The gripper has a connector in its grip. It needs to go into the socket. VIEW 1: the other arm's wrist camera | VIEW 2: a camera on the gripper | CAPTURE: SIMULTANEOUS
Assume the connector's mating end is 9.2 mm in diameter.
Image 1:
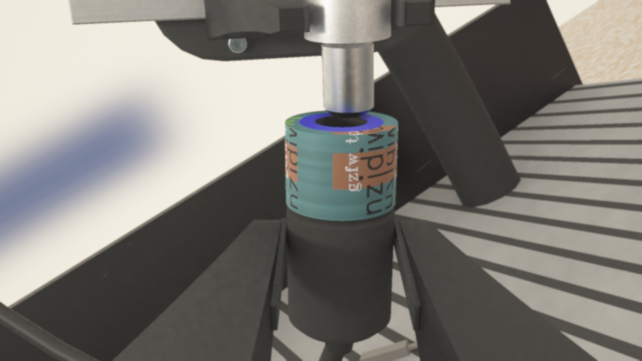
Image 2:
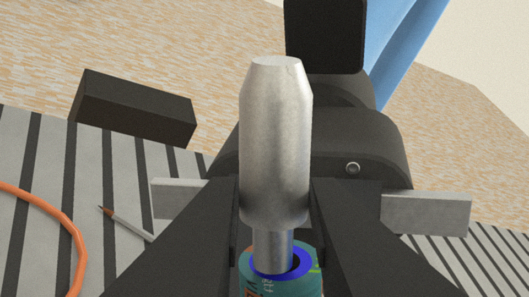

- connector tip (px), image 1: (348, 113)
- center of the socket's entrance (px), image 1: (341, 121)
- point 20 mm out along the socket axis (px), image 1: (342, 5)
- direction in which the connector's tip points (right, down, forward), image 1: [0.03, 0.93, 0.36]
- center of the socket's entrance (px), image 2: (280, 261)
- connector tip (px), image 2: (272, 268)
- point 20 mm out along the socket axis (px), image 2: (279, 186)
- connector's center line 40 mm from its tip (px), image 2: (275, 102)
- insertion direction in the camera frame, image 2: [0.02, 0.92, 0.40]
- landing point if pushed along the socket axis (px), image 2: (272, 270)
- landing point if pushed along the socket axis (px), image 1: (348, 116)

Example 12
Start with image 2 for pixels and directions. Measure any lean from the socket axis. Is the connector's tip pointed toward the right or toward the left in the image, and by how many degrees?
Toward the left, 2°

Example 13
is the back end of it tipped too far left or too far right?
right

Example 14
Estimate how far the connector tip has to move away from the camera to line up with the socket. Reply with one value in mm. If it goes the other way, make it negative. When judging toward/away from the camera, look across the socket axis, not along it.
3.6

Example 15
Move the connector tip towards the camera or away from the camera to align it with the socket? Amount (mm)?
away, 3.6 mm

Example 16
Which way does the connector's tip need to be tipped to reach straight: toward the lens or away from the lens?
Away from the lens, by 3°.

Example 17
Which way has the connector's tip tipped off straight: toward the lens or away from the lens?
Toward the lens, by 3°.

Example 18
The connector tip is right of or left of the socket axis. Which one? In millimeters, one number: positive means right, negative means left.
-1.9

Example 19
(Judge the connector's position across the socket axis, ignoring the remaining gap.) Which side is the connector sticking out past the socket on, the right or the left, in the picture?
left
